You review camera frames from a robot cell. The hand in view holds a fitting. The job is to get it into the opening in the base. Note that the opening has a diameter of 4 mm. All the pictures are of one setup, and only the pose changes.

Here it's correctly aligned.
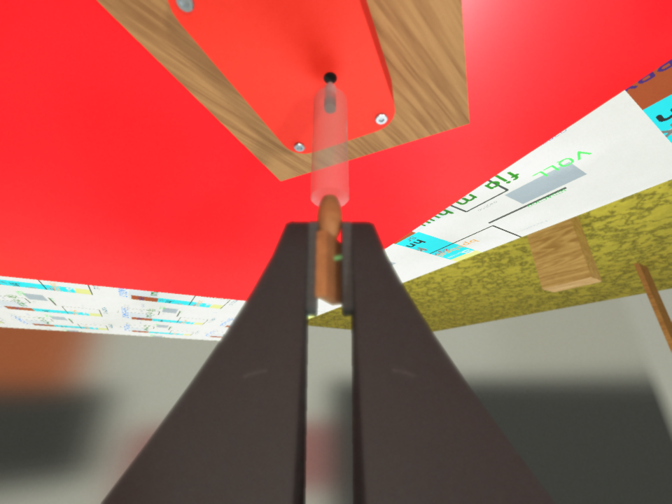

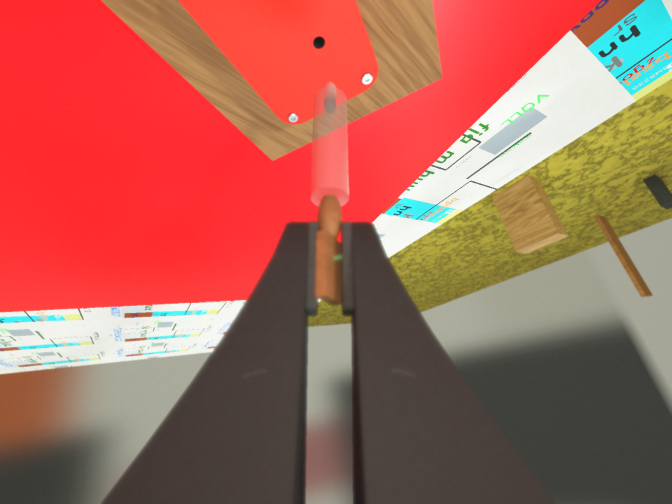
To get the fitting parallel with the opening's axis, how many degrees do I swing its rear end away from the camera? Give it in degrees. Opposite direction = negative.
2.4
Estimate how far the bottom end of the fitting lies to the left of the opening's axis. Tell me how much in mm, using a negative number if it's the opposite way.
-0.3
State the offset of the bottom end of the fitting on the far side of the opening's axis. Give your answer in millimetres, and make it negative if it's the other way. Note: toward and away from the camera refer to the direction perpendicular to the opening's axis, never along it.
-1.2
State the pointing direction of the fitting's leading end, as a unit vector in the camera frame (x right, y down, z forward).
[-0.01, -0.92, 0.40]
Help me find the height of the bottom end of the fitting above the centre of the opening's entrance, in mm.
21.6 mm

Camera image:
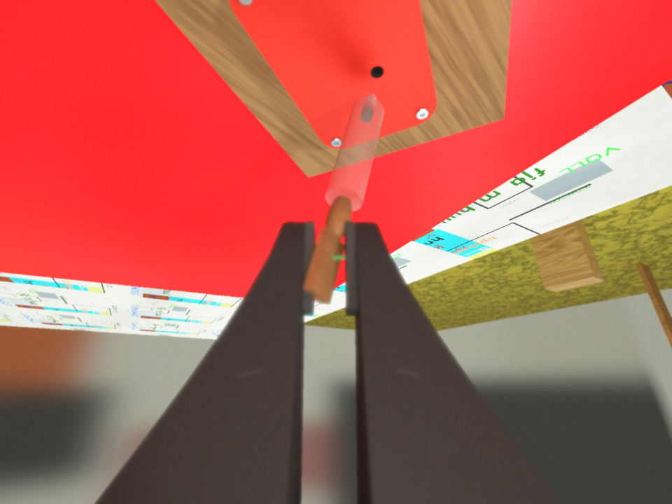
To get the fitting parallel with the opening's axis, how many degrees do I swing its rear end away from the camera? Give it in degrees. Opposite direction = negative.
6.0
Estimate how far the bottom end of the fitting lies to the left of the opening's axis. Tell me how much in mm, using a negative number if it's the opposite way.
2.1
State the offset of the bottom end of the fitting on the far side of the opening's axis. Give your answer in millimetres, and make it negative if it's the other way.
3.1
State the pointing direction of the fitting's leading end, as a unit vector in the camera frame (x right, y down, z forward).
[0.23, -0.87, 0.44]
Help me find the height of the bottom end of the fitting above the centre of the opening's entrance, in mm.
5.9 mm

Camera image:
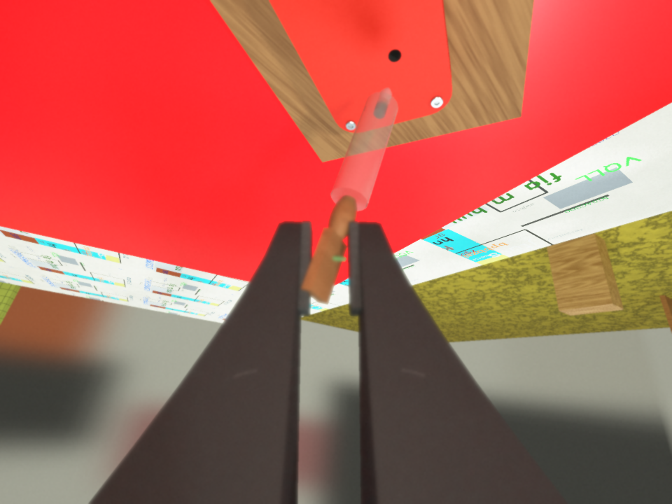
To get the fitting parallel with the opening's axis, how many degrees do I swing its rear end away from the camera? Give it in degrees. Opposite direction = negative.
1.6
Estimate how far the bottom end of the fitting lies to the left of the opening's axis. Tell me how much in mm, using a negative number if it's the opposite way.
1.7
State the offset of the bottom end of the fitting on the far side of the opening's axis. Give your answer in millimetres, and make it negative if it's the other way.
1.1
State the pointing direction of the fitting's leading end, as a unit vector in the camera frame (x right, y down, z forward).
[0.30, -0.87, 0.39]
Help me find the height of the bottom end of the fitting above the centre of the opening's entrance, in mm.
14.0 mm

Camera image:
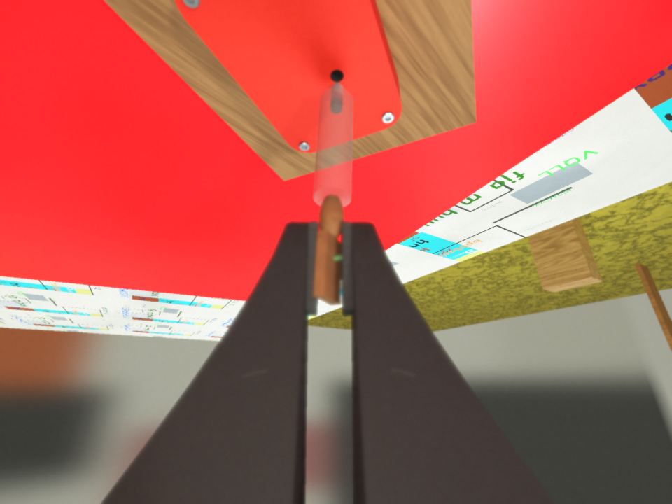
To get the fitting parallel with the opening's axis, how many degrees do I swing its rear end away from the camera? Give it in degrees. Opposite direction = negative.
0.2
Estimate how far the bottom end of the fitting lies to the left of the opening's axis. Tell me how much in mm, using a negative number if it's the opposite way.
-0.1
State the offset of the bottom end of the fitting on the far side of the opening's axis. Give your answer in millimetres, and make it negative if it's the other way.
1.4
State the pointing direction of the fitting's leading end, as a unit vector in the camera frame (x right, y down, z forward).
[0.03, -0.91, 0.40]
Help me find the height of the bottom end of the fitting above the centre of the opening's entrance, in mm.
1.8 mm

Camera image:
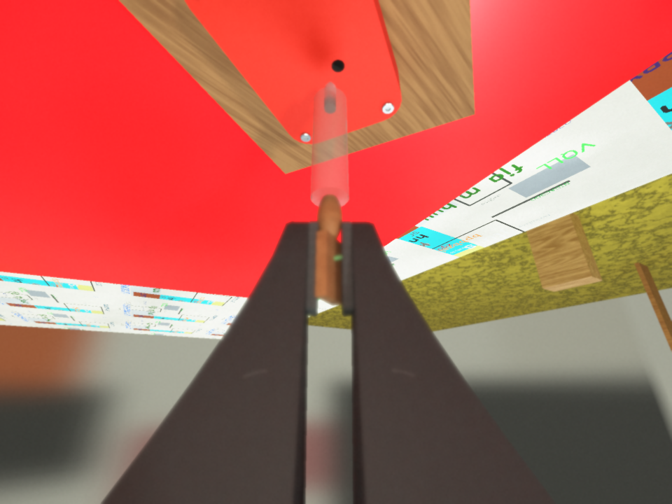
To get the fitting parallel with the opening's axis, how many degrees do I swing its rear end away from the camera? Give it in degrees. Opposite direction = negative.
0.0
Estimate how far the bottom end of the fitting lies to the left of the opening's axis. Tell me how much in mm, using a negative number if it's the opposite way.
2.4
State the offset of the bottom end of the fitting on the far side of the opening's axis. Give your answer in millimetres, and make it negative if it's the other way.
1.2
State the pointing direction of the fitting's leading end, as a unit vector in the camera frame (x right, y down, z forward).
[-0.01, -0.92, 0.40]
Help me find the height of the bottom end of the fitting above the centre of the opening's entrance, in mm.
6.4 mm

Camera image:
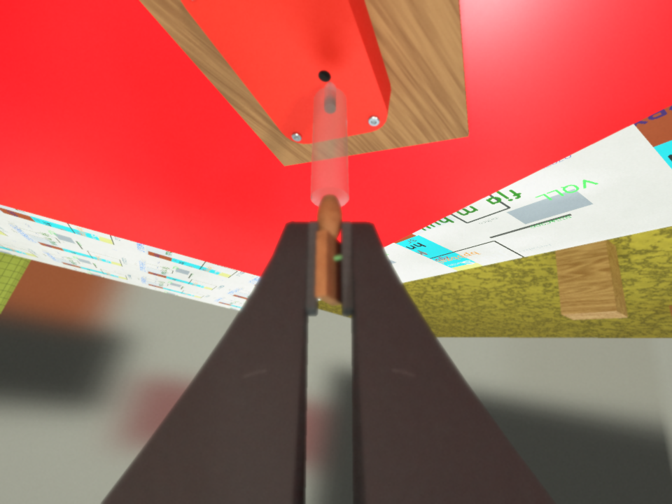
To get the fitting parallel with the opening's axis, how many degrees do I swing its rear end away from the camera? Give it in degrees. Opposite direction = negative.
4.7
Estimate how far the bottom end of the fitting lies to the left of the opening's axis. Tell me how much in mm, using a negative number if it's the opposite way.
-2.3
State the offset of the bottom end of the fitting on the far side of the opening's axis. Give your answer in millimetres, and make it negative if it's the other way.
-3.3
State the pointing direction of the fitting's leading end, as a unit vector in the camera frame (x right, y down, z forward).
[-0.01, -0.92, 0.40]
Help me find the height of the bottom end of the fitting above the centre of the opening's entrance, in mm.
6.1 mm

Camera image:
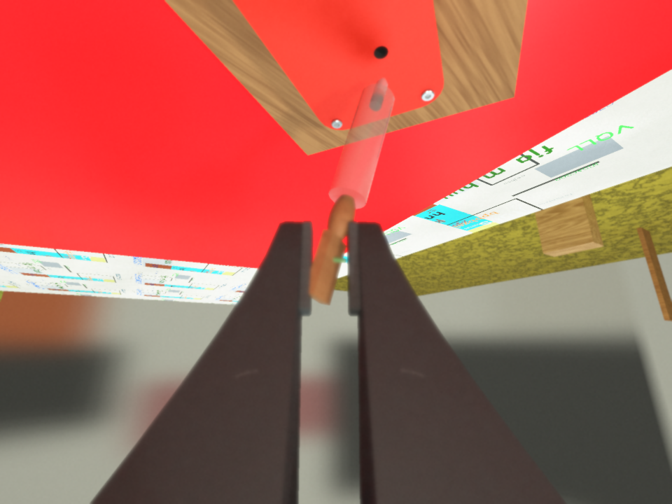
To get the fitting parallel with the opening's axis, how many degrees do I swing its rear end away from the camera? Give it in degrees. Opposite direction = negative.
6.5
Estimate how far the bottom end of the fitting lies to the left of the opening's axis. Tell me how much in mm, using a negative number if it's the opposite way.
-0.1
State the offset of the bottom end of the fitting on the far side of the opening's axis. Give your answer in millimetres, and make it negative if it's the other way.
3.8
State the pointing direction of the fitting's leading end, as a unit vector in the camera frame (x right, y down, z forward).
[0.27, -0.90, 0.33]
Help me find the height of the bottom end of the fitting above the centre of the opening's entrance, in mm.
6.0 mm
